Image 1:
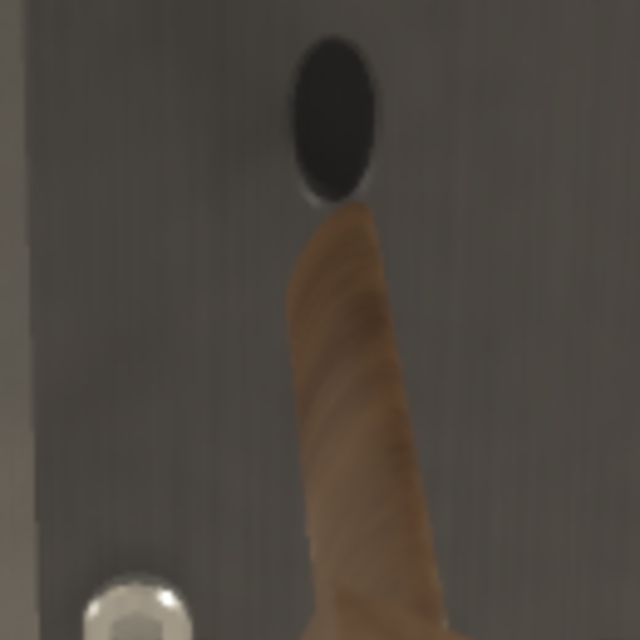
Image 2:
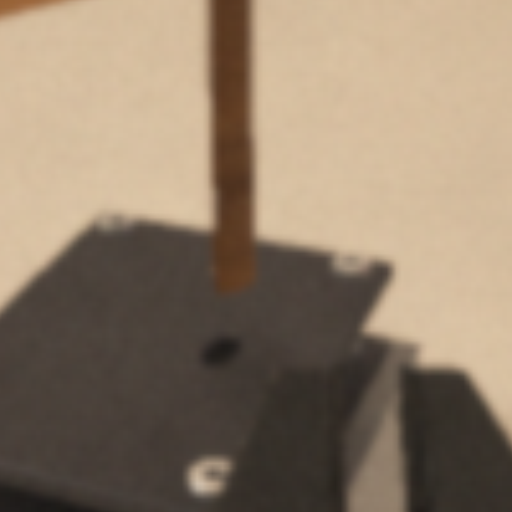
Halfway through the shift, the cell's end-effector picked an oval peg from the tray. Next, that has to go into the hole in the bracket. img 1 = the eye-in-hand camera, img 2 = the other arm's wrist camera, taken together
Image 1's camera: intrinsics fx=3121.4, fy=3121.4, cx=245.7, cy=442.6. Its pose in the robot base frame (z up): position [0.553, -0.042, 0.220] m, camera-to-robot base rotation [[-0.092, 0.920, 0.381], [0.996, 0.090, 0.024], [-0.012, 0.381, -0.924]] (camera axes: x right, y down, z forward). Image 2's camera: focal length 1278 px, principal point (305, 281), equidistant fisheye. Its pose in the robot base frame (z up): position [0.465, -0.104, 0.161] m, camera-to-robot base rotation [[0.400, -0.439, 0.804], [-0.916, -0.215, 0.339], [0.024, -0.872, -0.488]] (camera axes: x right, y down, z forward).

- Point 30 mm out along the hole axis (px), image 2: (219, 150)
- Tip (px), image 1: (329, 267)
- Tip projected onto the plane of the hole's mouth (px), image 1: (328, 218)
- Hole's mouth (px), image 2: (221, 349)
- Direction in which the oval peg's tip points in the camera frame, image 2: [0.00, 0.90, 0.44]
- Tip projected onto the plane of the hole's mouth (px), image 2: (235, 332)
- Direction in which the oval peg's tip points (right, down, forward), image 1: [-0.03, -0.43, 0.90]
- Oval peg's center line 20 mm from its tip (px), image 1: (353, 439)
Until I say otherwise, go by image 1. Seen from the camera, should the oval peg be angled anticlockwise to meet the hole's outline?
Yes
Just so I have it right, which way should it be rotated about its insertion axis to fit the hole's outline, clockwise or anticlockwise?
Anticlockwise
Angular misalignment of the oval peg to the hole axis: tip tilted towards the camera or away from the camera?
Towards
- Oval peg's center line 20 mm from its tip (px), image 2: (232, 149)
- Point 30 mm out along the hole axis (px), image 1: (343, 328)
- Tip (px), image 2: (235, 285)
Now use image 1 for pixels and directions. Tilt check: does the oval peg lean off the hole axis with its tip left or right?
Left
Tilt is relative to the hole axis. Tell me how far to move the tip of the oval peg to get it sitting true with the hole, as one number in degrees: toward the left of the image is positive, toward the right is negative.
-2.2°
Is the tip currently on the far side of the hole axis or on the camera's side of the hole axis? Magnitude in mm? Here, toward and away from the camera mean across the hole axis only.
5.0 mm to the far side
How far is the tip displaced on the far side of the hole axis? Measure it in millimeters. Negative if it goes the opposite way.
5.0
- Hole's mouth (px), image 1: (333, 124)
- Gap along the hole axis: 7.6 mm
